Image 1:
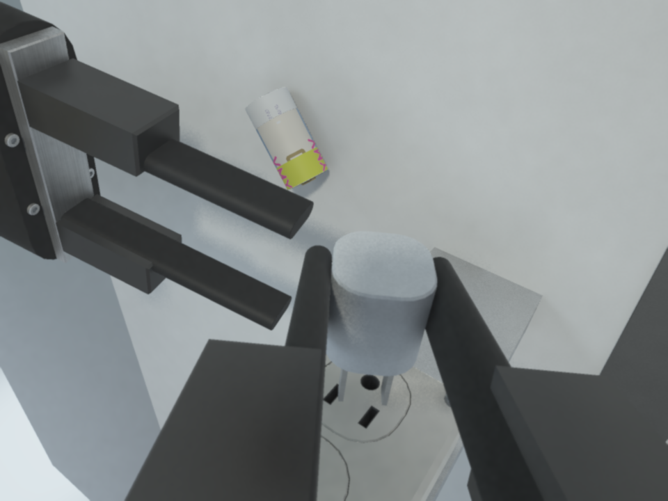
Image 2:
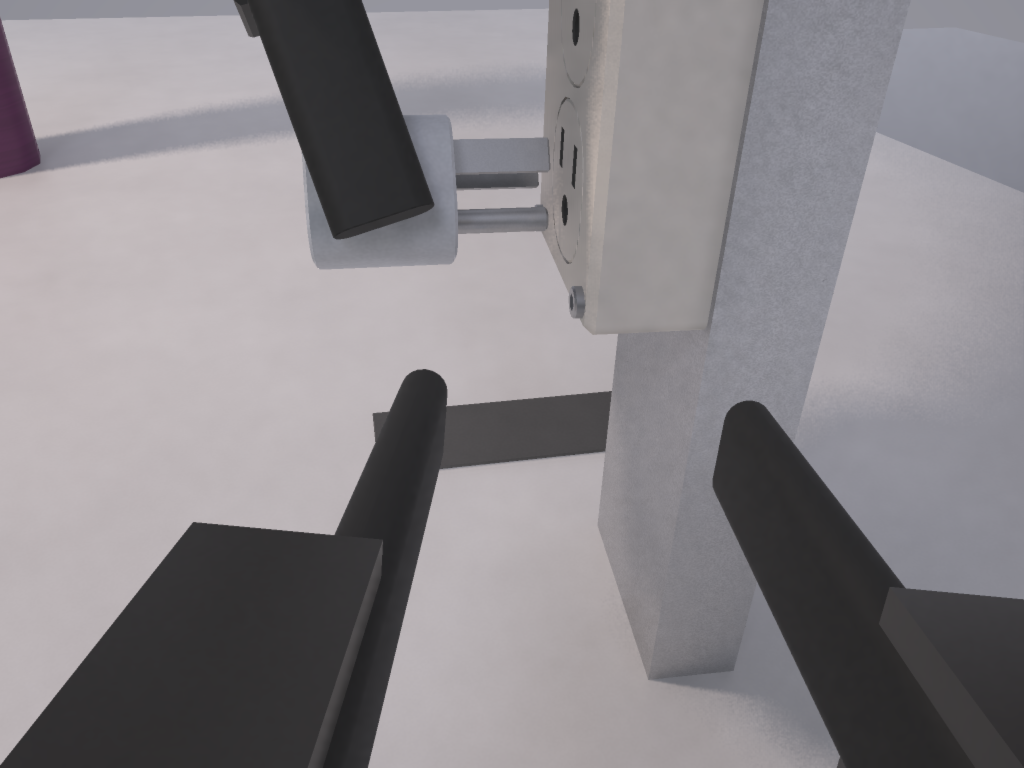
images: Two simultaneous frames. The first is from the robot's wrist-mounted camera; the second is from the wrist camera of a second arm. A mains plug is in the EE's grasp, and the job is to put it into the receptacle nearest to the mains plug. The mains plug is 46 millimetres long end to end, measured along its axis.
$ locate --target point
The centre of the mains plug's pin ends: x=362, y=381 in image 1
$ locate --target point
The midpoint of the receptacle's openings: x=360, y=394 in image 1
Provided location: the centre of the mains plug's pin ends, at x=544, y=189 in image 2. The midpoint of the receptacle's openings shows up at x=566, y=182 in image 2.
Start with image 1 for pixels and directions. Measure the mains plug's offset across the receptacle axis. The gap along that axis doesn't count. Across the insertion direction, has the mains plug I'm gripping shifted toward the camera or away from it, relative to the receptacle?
It has shifted away from the camera.
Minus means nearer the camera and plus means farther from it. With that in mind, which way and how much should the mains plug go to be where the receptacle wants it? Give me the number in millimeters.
-1 mm
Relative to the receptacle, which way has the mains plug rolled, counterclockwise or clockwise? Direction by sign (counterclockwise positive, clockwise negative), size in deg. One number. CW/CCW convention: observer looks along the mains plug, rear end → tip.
32
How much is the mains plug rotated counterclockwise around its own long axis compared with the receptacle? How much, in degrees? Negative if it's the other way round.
32
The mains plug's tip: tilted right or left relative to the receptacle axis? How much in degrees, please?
Right, 1 degree
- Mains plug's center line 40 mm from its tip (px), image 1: x=380, y=279
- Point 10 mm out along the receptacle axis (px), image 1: x=364, y=373
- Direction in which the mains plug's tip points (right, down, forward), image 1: [-0.09, 0.81, 0.58]
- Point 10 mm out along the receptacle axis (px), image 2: x=517, y=183
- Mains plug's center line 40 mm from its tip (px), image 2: x=341, y=195
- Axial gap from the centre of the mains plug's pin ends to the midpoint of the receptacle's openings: 4 mm
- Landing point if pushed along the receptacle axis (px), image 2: x=566, y=188
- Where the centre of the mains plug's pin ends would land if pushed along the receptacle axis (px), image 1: x=360, y=390
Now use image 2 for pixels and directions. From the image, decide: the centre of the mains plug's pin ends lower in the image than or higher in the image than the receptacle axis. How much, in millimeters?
Lower, 1 mm
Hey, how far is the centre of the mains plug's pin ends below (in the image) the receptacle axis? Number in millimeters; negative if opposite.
1
